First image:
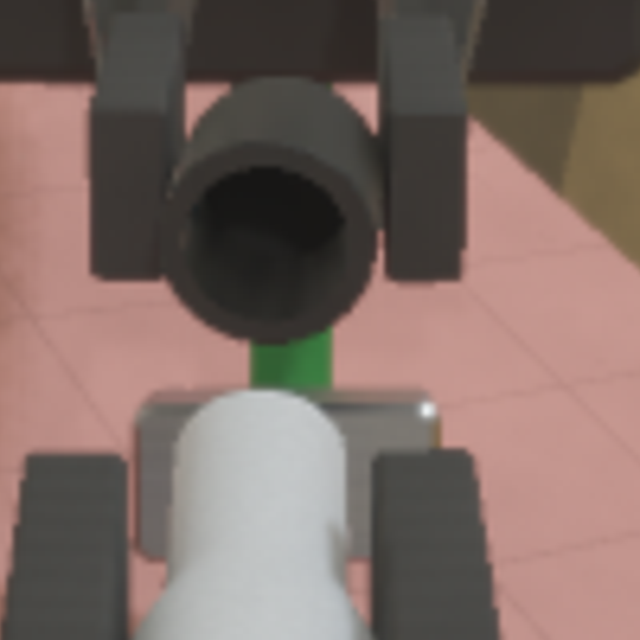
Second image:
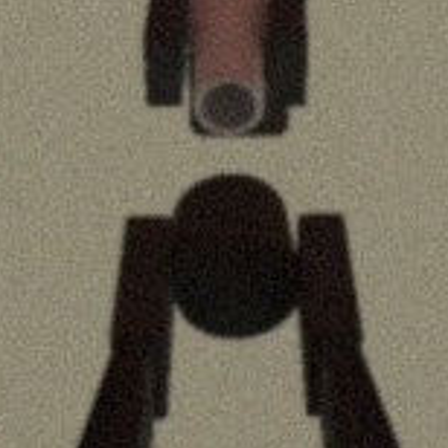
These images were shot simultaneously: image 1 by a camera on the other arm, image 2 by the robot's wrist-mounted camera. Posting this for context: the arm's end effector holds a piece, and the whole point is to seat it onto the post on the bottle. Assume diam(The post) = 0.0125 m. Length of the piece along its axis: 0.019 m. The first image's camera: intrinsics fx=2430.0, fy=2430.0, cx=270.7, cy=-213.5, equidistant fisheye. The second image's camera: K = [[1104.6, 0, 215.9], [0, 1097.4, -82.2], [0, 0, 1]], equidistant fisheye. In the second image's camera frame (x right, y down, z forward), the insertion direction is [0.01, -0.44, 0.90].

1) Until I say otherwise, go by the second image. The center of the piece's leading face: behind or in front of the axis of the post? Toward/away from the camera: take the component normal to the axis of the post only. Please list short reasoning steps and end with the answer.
Leading end at [229, 221], post at [228, 107]
Gap along the axis ≈ 28.2 mm
Pushed straight on, it lands at [228, 117]
Its miss has a component of 10.1 px away from the viewer
Scale that way ≈ 4.5 px/mm
Offset = 10.1 / 4.5 = 2.2 mm
So: Behind
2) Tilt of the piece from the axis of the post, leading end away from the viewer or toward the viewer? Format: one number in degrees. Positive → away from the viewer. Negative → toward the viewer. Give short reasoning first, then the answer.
Leading end at [229, 221]
10 mm back along its center line: [234, 256]
If it were straight, that would be at [229, 264]
The difference has a component of 7.3 px toward the viewer
At about 4.71 px/mm, that's 7.3 / 4.71 = 1.5 mm
Its tail end leans asin(1.5 / 10) = 9° that way, so its leading end points away from the viewer
So: 9
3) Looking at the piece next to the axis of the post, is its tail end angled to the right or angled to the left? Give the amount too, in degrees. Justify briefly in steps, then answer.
Leading end at [229, 221]
10 mm back along its center line: [234, 256]
If it were straight, that would be at [229, 264]
The difference has a component of 4.1 px to the right
At about 6.68 px/mm, that's 4.1 / 6.68 = 0.6 mm
Its tail end leans asin(0.6 / 10) = 3° that way, so its leading end points to the left
So: Right, 3°
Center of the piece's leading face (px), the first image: [266, 245]
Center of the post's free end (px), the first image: [260, 458]
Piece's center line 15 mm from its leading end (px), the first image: [279, 186]
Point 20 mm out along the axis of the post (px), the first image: [264, 319]
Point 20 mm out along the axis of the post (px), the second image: [229, 178]
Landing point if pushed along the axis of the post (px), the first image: [260, 433]
